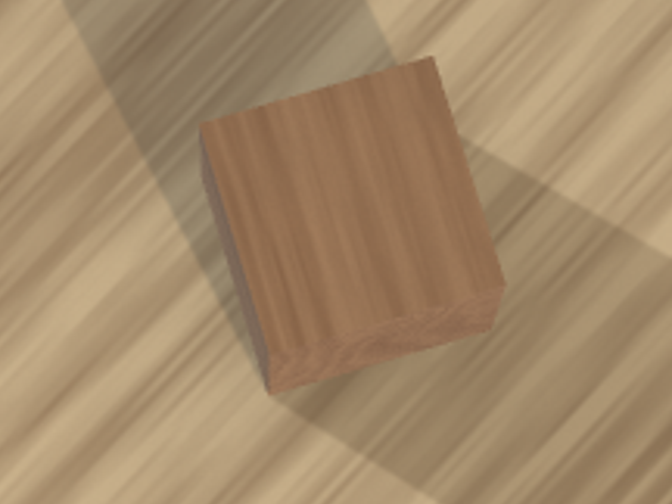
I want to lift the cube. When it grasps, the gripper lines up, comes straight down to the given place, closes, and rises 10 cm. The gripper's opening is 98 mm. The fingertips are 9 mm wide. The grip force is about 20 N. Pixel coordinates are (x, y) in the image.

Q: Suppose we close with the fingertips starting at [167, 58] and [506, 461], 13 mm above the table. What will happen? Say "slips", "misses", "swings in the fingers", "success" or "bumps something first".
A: success
